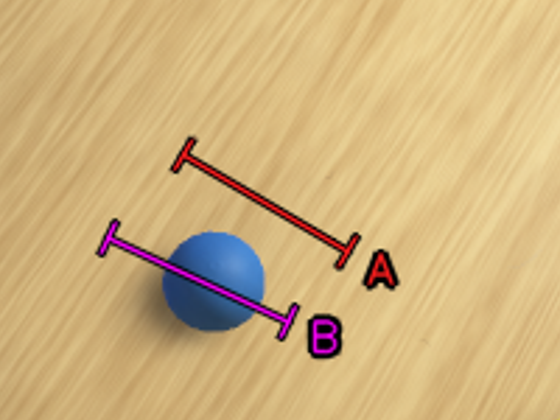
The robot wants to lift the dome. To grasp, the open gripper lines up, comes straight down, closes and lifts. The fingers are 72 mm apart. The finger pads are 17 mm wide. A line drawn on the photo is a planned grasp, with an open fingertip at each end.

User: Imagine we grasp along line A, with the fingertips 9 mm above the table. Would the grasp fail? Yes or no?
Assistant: Yes
